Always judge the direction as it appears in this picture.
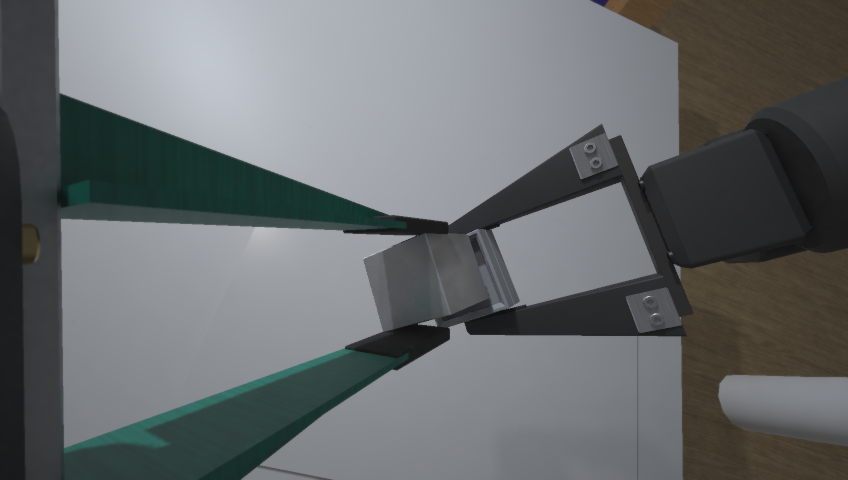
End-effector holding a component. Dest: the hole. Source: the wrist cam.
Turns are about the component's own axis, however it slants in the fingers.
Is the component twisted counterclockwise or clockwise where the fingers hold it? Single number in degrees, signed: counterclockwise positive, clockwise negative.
18
